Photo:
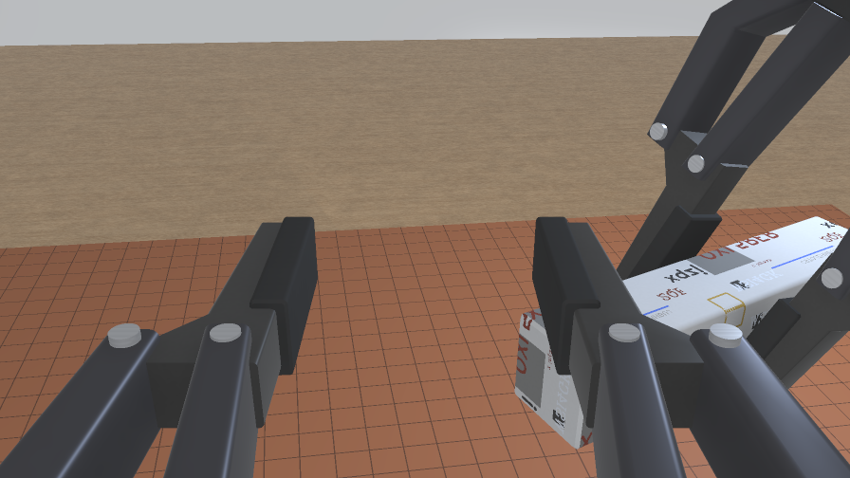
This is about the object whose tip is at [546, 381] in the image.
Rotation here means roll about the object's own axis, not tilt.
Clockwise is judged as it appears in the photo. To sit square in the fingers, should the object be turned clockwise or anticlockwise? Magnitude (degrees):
Clockwise, 17°
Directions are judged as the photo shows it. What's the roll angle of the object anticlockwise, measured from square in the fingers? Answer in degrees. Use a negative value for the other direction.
17
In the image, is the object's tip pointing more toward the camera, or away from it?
Toward
